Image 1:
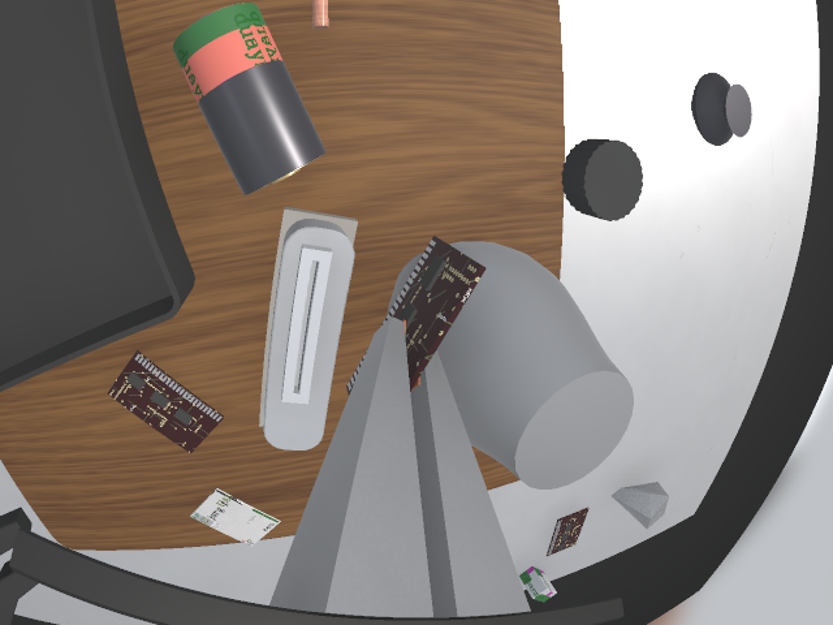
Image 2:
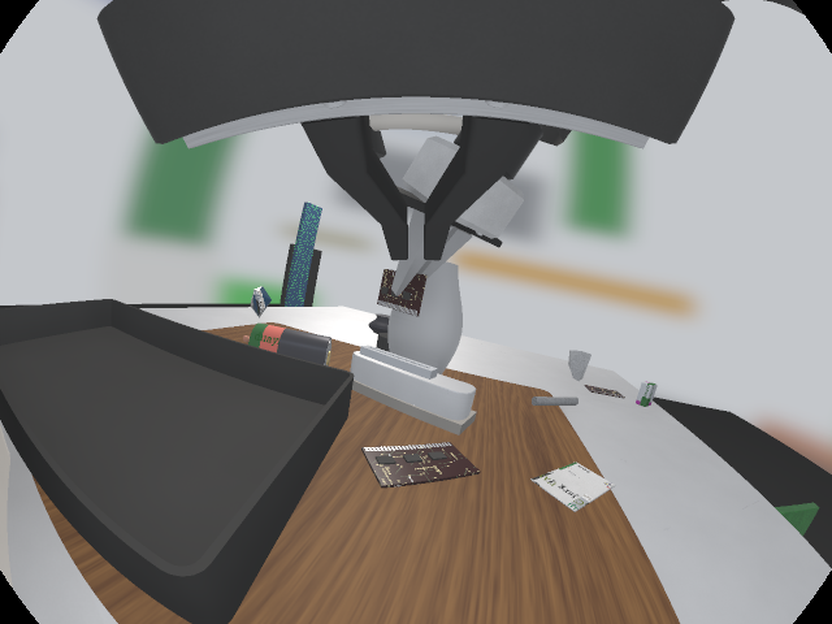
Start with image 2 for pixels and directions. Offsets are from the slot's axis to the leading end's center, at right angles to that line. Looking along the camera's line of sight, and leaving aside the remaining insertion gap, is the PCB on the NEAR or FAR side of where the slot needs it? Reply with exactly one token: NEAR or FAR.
FAR
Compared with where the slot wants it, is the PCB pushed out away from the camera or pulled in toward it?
Pushed out
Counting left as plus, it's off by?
7.6 mm
